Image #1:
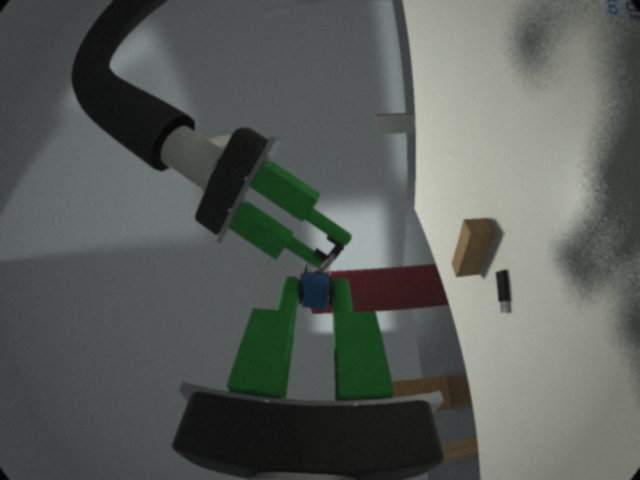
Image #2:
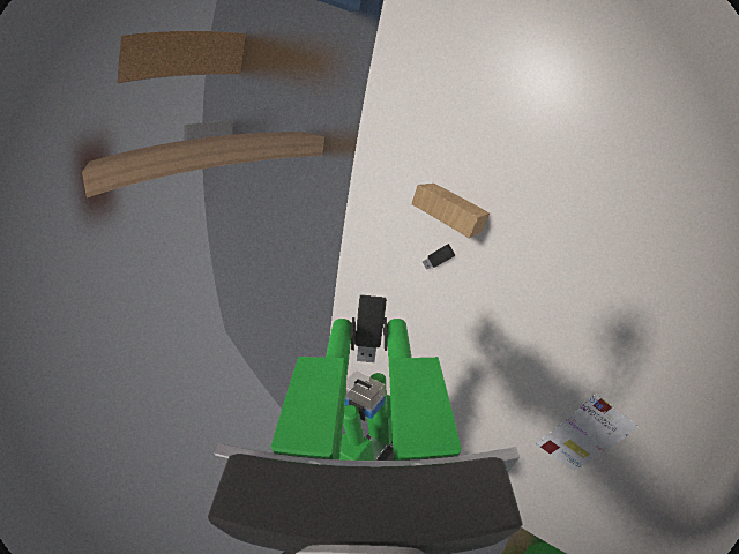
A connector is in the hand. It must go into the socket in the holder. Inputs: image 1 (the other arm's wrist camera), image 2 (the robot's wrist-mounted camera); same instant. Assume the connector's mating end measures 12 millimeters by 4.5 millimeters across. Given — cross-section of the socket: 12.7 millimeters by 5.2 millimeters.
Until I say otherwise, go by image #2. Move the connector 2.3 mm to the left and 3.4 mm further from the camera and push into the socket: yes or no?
No. That move goes the wrong way. Swing the connector's rear end 7° to the left and 11° nearer to the camera, pivoting on its tip. Twist it 33° clockwise, as seen from its rear end. Shift the connector 2.3 mm to the left and 3.4 mm nearer to the camera. Then guide it straight in.

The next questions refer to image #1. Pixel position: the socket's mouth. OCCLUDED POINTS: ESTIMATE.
(318, 277)

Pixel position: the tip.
(326, 264)

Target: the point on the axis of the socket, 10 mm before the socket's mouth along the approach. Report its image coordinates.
(320, 270)

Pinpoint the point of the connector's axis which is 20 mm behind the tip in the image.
(333, 254)

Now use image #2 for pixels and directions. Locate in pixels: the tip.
(365, 360)

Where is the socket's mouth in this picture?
(363, 384)

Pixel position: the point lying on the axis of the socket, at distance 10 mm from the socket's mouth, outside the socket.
(362, 374)

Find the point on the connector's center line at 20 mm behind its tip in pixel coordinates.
(368, 333)

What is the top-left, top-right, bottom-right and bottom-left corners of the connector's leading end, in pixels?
(356, 357), (374, 359), (374, 363), (356, 361)

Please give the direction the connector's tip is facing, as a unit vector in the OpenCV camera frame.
[-0.11, 0.97, 0.24]

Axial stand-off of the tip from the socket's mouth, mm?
20.0 mm

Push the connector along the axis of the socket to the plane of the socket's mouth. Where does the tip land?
(366, 381)

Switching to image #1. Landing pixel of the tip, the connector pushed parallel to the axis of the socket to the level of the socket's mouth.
(323, 277)
